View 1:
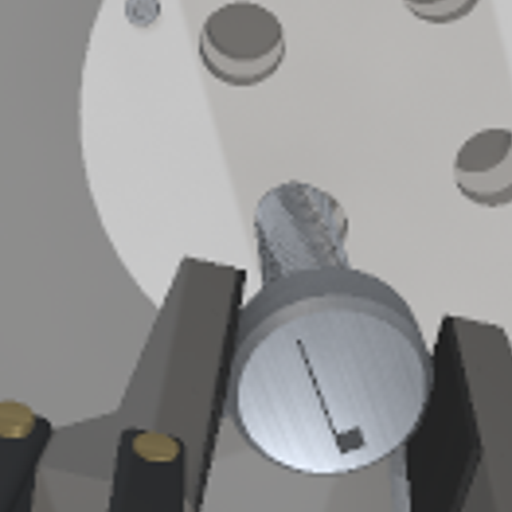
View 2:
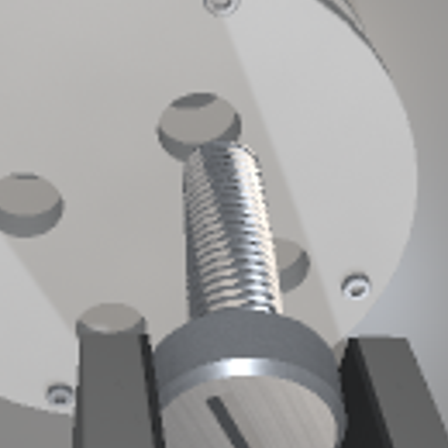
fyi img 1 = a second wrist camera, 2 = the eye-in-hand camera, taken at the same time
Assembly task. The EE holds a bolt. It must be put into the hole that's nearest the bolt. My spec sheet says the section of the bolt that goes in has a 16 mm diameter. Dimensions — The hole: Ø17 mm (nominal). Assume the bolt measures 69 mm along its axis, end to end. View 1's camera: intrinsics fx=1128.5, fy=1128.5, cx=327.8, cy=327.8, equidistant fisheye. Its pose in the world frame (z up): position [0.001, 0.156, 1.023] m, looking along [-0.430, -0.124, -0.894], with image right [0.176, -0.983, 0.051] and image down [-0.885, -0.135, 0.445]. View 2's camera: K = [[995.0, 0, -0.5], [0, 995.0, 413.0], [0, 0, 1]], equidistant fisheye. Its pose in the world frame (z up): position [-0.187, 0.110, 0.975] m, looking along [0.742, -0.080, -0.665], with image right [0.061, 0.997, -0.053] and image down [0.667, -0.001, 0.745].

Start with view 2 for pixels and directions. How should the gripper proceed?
Tilt the bolt's rear end 3 deg right, pivoting on its tip. Move the bolt 3 mm left and 5 mm toward the camera. Then push it straight in.

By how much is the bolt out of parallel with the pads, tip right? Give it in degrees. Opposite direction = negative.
6
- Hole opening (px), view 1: [306, 226]
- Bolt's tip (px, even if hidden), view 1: [293, 217]
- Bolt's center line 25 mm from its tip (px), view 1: [304, 269]
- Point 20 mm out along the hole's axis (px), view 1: [310, 264]
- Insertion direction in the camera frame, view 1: [-0.05, -0.44, 0.89]
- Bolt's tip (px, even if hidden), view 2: [221, 171]
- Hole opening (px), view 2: [199, 129]
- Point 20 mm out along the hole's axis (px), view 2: [210, 186]
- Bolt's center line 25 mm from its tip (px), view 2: [229, 250]
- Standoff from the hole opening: 8 mm
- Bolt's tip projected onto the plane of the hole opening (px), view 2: [216, 148]
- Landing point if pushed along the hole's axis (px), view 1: [292, 203]

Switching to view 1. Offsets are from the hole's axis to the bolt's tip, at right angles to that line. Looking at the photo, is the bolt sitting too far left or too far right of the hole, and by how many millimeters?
Too far left, 3 mm
